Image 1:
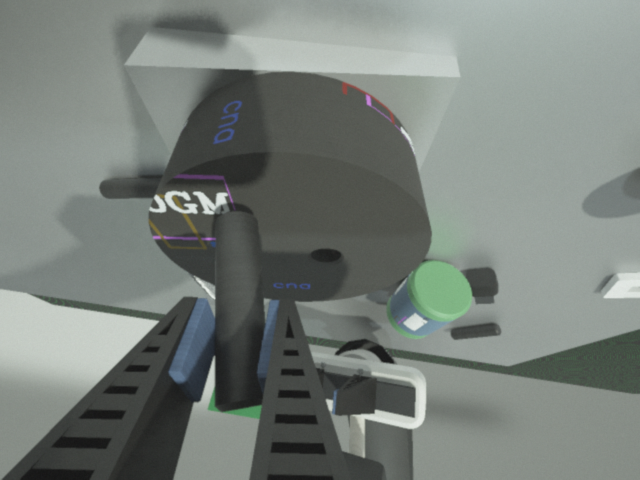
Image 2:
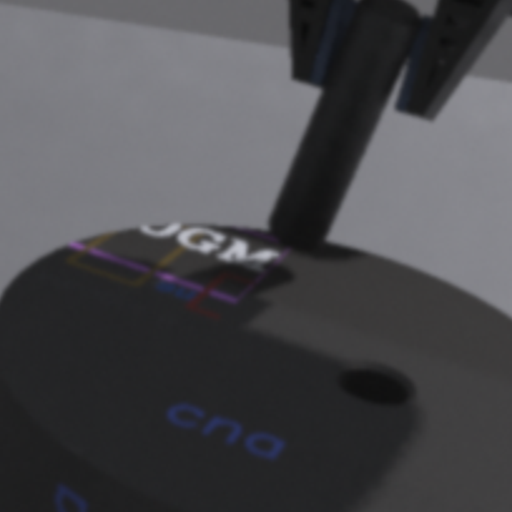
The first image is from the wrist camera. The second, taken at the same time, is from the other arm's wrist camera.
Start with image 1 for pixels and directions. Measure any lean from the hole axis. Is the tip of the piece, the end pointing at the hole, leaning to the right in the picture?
No
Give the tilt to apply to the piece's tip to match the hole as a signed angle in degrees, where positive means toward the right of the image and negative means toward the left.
+11°
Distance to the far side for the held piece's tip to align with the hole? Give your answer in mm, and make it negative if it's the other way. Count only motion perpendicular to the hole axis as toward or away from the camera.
29
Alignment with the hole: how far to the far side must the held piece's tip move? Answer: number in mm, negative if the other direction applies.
29
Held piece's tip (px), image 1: [237, 219]
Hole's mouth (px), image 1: [325, 257]
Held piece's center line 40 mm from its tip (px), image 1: [242, 369]
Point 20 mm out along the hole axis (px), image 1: [325, 306]
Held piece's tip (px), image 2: [293, 237]
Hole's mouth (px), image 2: [374, 382]
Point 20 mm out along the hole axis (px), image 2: [405, 272]
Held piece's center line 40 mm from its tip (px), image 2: [376, 44]
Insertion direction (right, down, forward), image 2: [-0.20, 0.85, 0.48]
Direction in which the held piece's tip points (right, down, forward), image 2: [-0.34, 0.76, 0.56]
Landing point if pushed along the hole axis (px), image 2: [287, 266]
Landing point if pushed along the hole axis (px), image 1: [240, 203]
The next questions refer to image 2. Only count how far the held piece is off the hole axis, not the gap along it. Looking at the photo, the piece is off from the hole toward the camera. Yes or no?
No
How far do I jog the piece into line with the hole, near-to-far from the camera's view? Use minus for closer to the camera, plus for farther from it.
-37 mm
